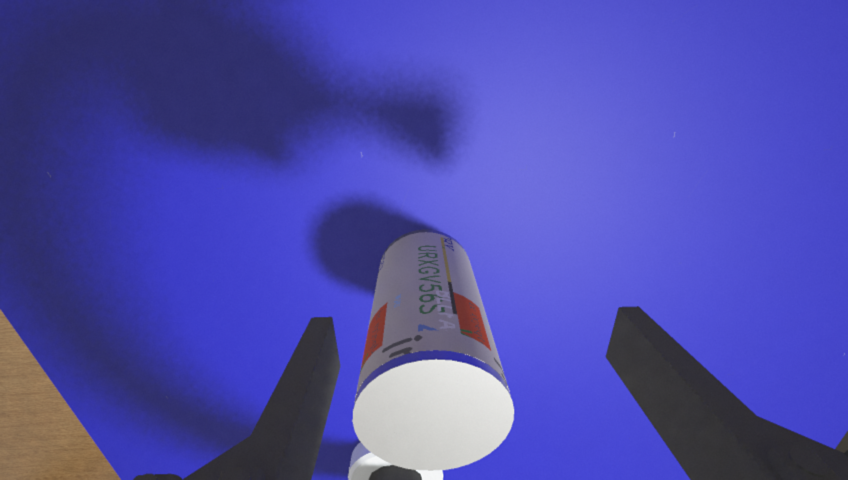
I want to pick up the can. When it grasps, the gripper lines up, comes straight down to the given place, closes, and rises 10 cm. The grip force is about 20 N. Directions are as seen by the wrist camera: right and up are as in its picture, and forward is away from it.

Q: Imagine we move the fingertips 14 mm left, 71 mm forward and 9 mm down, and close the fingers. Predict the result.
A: It's held firmly, and lifts cleanly.
